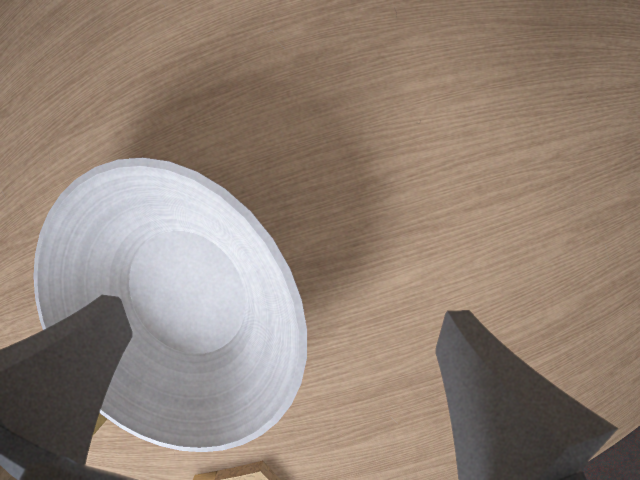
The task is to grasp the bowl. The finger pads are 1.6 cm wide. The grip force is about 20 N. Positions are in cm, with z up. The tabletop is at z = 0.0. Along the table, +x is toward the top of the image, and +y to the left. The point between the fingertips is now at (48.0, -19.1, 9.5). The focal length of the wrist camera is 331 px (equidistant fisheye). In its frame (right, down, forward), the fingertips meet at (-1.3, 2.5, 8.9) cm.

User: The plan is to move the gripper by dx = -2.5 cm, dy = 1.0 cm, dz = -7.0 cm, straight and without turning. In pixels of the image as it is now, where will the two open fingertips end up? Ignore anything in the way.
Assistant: (189, 309) and (371, 317)

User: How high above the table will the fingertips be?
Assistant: 2.6 cm

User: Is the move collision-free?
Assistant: Yes

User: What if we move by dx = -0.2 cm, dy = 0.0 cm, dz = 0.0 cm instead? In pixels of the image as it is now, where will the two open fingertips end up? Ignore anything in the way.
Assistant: (128, 322) and (439, 338)

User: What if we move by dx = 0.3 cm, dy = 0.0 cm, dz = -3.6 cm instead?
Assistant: (172, 276) and (412, 283)

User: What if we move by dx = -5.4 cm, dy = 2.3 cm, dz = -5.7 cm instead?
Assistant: (167, 365) and (346, 380)

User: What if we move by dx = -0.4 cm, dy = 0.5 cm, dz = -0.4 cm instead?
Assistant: (123, 321) and (419, 338)

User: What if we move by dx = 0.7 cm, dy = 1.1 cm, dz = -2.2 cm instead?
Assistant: (131, 275) and (392, 286)

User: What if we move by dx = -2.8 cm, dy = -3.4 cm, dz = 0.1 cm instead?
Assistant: (236, 406) and (519, 397)

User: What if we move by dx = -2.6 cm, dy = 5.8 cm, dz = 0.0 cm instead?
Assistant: (35, 357) and (245, 402)

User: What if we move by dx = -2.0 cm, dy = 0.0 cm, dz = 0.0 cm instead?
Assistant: (139, 370) and (430, 387)
